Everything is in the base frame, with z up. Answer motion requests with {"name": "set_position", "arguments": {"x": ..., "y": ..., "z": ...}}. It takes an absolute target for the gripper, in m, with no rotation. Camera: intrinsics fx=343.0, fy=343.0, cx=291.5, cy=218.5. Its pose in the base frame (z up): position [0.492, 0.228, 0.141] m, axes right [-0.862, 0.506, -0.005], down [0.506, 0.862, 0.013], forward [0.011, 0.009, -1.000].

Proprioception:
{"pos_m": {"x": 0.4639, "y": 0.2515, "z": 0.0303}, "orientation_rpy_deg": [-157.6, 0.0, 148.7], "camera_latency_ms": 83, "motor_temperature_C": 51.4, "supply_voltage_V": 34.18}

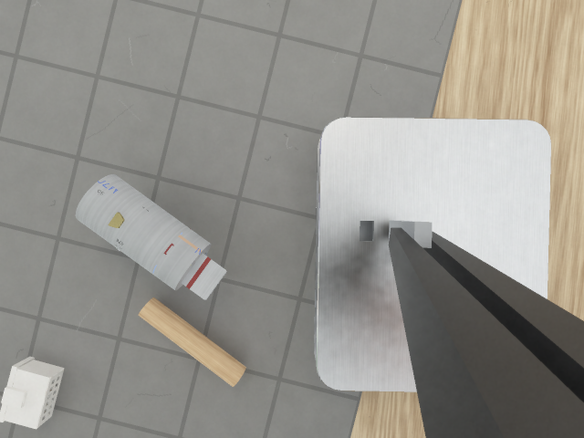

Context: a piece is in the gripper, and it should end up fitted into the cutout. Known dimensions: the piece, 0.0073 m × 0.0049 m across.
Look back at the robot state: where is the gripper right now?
{"x": 0.4639, "y": 0.2515, "z": 0.0303}
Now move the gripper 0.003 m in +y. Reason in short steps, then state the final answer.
Now at {"x": 0.4639, "y": 0.2515, "z": 0.0303}
Move by {"x": 0.0000, "y": 0.0030, "z": 0.0000}
x: 0.4639 + 0.0000 = 0.4639
y: 0.2515 + 0.0030 = 0.2545
z: 0.0303 + 0.0000 = 0.0303
Final answer: {"name": "set_position", "arguments": {"x": 0.4639, "y": 0.2545, "z": 0.0303}}
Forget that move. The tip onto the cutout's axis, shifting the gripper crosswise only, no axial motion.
{"name": "set_position", "arguments": {"x": 0.4722, "y": 0.2471, "z": 0.0303}}
